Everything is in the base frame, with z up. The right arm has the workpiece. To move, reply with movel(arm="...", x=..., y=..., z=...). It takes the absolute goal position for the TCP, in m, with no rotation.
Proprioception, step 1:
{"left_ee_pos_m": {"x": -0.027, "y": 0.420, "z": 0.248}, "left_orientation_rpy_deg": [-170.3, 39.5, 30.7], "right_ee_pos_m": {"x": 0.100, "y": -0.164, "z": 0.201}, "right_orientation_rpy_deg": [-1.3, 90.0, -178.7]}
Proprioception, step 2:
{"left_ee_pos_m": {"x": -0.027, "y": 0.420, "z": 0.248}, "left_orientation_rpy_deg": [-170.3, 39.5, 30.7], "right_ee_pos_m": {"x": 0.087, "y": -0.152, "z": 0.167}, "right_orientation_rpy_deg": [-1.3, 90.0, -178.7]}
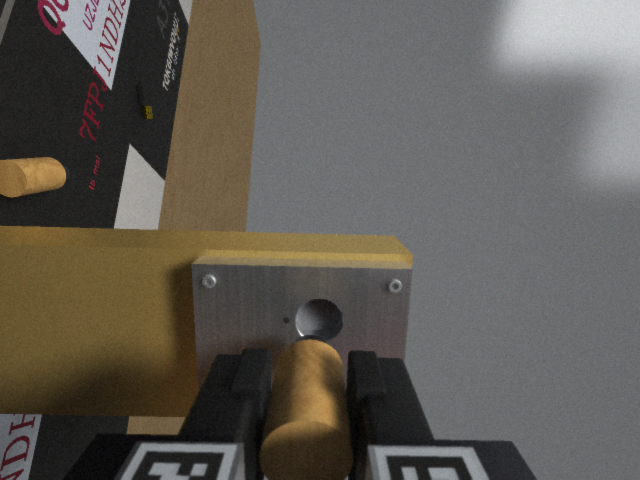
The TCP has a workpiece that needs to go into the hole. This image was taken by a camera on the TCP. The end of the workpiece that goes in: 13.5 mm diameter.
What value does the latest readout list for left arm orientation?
[-170.3, 39.5, 30.7]
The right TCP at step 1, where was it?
{"x": 0.100, "y": -0.164, "z": 0.201}
